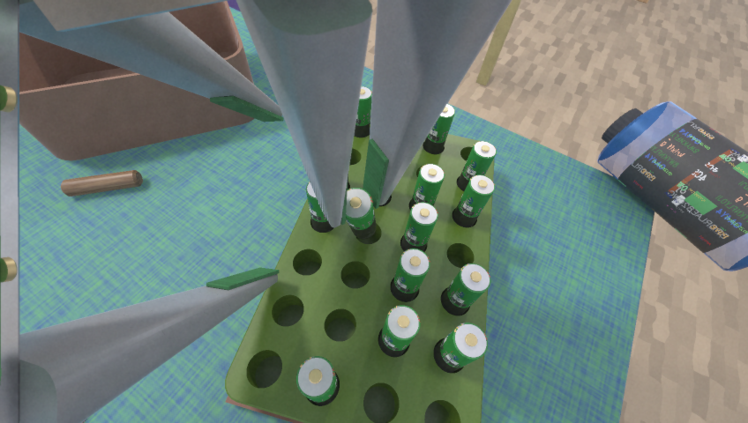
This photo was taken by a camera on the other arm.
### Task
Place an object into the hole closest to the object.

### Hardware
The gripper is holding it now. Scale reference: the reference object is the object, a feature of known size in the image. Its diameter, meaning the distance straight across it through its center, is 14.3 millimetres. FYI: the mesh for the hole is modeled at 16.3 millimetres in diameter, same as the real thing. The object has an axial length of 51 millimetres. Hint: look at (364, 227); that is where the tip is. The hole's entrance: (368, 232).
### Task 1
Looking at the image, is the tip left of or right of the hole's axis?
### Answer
left
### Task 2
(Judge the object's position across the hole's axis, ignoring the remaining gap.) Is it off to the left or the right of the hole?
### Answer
left
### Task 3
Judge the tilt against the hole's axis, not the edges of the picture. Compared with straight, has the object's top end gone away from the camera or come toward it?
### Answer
Toward
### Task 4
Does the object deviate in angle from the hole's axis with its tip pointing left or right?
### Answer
right
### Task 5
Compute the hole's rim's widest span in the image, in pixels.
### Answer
27 px
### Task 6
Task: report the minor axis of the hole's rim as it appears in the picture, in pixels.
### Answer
23 px
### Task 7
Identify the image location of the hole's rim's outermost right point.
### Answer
(381, 233)
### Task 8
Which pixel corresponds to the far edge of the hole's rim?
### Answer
(369, 220)
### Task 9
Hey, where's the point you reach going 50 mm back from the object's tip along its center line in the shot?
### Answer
(355, 203)
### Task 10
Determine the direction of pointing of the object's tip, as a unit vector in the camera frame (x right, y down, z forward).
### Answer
[0.04, 0.25, 0.97]
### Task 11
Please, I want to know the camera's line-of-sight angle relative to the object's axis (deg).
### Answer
13°
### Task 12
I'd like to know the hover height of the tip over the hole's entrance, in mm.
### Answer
9 mm
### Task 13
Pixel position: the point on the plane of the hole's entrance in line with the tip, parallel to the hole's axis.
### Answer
(363, 234)
